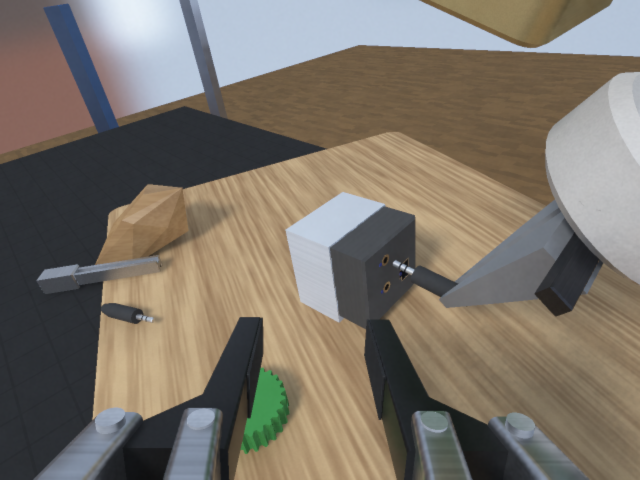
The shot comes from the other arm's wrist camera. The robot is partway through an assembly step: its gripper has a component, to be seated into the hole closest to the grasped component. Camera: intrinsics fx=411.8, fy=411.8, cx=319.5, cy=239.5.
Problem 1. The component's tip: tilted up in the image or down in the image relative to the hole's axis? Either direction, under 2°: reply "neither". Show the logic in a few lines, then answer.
Tip at (393,262)
30 mm back along its center line: (443,287)
If it were straight, that would be at (444,282)
The difference has a component of 5.2 px down in the image
At about 1.99 px/mm, that's 5.2 / 1.99 = 2.6 mm
Its tail end leans asin(2.6 / 30) = 5° that way, so its tip points up in the image
Final answer: up
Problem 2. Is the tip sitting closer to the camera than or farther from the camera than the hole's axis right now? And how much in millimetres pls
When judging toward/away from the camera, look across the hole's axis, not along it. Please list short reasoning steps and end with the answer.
Tip at (393,262), hole at (385,260)
Gap along the axis ≈ 3.6 mm
Pushed straight in, it lands at (388,260)
Its miss has a component of 2.8 px farther from the camera
Scale that way ≈ 0.87 px/mm
Offset = 2.8 / 0.87 = 3.2 mm
Final answer: 3.2 mm farther
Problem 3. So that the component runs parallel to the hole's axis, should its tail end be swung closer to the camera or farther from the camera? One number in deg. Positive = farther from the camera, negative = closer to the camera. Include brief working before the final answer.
If it were straight, the component would be seen about 63° from end-on
It's seen about 67° from end-on
Its tail end leans 67 - 63 = 4° farther from the camera, so its tip points closer to the camera
Final answer: -4
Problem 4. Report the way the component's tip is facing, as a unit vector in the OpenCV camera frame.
[-0.74, -0.39, 0.55]
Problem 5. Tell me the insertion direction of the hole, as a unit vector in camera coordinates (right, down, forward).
[-0.74, -0.29, 0.61]
